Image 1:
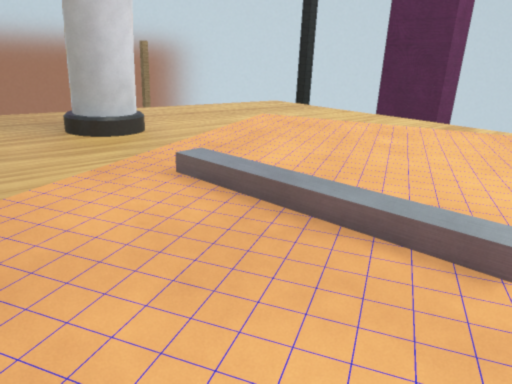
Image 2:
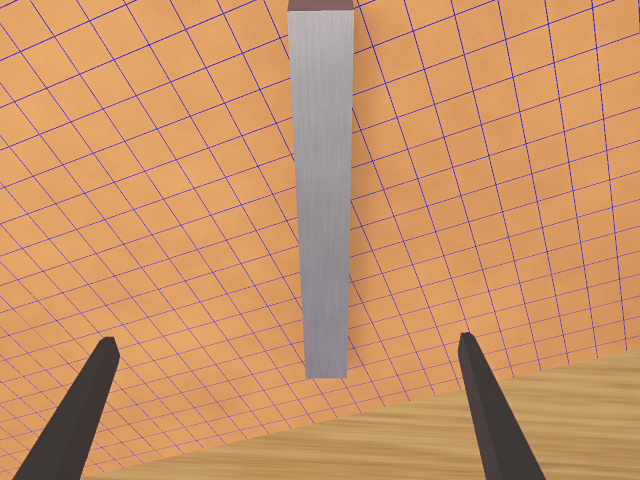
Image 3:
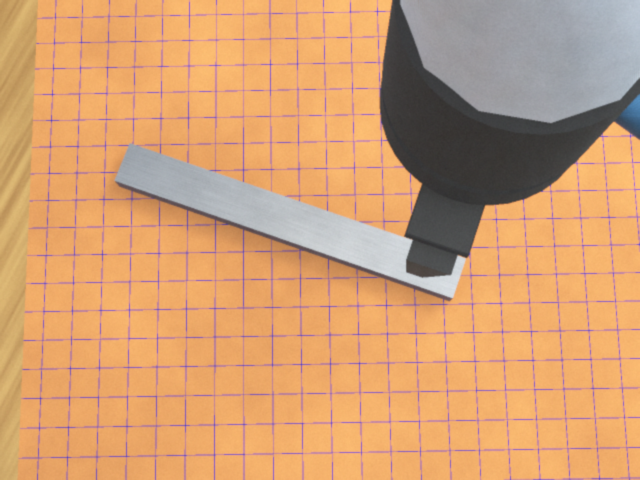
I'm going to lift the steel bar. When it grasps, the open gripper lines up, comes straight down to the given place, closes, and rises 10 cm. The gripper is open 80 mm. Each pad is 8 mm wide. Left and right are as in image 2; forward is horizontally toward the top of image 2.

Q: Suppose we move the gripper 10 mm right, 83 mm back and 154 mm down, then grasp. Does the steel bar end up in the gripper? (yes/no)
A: yes

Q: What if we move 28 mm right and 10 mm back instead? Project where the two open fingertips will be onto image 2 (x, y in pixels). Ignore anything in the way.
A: (240, 374) and (568, 370)

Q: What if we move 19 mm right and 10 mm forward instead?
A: (192, 316) and (550, 312)

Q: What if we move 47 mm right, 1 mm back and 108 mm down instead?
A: (319, 134) and (528, 131)

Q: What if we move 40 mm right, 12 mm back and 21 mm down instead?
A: (292, 319) and (583, 316)

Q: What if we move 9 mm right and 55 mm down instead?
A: (195, 210) and (453, 206)

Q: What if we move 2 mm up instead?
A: (114, 352) and (460, 347)

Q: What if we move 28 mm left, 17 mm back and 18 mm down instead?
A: (48, 337) and (337, 333)
